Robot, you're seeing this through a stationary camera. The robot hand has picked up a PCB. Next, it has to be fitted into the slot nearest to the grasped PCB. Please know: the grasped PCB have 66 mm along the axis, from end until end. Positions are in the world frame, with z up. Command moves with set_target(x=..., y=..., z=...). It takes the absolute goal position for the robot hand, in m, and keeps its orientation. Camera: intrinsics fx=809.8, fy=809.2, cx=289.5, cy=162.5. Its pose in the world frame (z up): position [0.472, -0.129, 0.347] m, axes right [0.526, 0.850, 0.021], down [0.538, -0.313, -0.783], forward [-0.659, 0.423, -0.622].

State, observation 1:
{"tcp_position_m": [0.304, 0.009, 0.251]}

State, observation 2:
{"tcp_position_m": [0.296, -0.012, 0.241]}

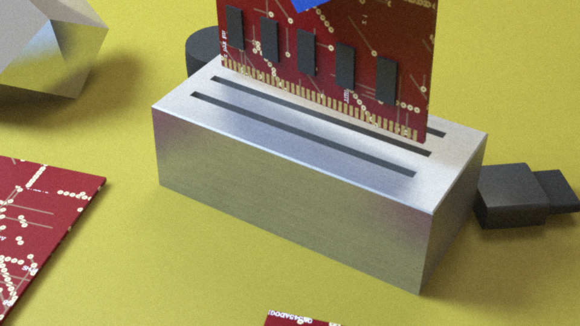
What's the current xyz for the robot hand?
[0.296, -0.012, 0.241]
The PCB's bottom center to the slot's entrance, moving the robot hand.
set_target(x=0.296, y=-0.012, z=0.236)
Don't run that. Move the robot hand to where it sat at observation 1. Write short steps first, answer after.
Now at [0.296, -0.012, 0.241]
Move by [0.008, 0.021, 0.010]
x: 0.296 + 0.008 = 0.304
y: -0.012 + 0.021 = 0.009
z: 0.241 + 0.010 = 0.251
Final answer: set_target(x=0.304, y=0.009, z=0.251)
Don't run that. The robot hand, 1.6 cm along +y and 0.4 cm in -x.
set_target(x=0.292, y=0.004, z=0.241)
